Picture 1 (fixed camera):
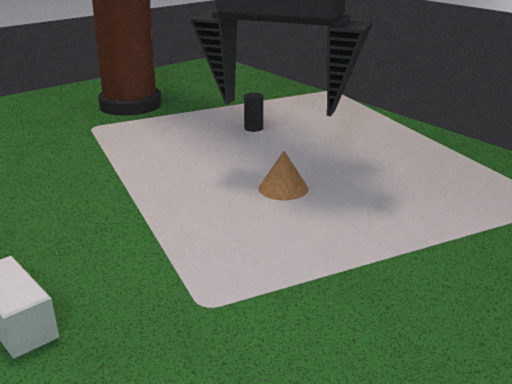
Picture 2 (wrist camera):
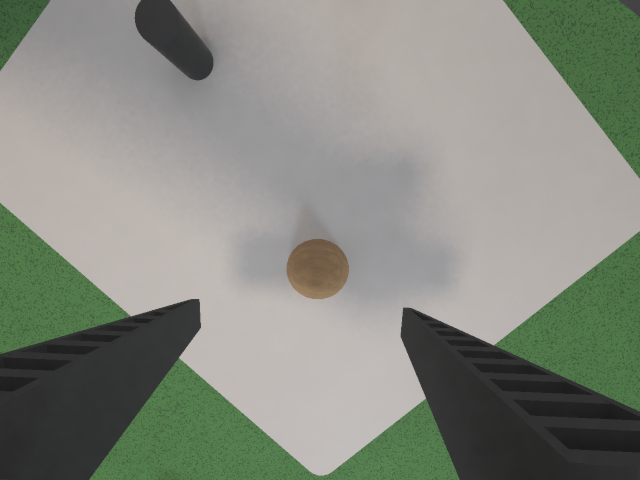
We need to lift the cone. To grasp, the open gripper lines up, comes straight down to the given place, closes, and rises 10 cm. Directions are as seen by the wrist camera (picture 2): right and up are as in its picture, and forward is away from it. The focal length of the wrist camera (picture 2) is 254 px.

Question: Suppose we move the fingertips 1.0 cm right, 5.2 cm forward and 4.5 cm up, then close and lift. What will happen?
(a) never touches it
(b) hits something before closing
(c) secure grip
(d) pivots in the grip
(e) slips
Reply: a
